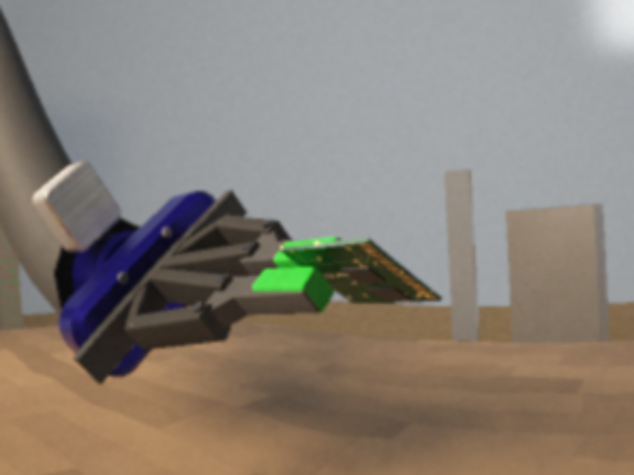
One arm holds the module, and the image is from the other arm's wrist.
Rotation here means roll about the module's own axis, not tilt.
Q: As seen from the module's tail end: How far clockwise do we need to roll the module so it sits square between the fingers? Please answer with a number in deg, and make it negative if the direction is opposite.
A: -17
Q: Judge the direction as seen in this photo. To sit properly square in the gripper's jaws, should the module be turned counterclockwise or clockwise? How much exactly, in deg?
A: Clockwise, 17°
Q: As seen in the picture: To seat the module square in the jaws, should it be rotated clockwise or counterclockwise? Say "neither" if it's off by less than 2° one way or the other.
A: Clockwise
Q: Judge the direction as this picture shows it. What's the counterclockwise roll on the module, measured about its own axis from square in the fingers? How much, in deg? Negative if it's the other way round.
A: 17
